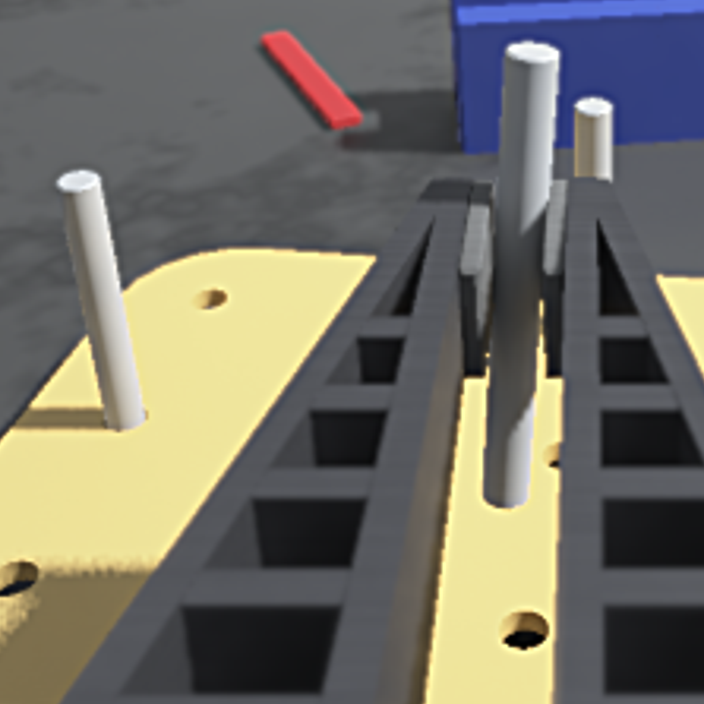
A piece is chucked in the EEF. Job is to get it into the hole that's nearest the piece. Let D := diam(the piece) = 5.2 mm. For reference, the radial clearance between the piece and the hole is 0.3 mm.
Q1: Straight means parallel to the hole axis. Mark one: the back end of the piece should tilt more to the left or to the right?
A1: left
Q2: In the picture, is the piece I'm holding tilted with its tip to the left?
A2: Yes
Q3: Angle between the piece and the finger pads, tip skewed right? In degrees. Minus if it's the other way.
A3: -4
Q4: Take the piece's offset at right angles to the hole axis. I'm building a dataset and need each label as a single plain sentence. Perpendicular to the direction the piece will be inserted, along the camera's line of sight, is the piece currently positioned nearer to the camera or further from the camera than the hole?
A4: It is positioned further from the camera.
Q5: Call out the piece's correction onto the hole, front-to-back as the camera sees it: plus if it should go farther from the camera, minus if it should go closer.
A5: -4 mm
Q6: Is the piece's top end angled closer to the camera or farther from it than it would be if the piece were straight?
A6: It's angled farther from the camera.
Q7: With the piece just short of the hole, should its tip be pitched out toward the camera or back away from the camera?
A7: Back away from the camera
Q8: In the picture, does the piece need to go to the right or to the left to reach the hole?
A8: It needs to go to the right.
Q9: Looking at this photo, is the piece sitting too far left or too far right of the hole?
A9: It's sitting too far left.
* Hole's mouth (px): [524, 629]
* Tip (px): [505, 496]
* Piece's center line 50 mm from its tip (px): [531, 58]
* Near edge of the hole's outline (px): [524, 649]
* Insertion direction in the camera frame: [0.00, 0.88, 0.47]
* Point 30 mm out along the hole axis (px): [517, 415]
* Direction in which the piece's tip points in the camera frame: [-0.07, 0.92, 0.38]
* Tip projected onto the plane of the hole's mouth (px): [509, 606]
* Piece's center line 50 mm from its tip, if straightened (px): [489, 74]
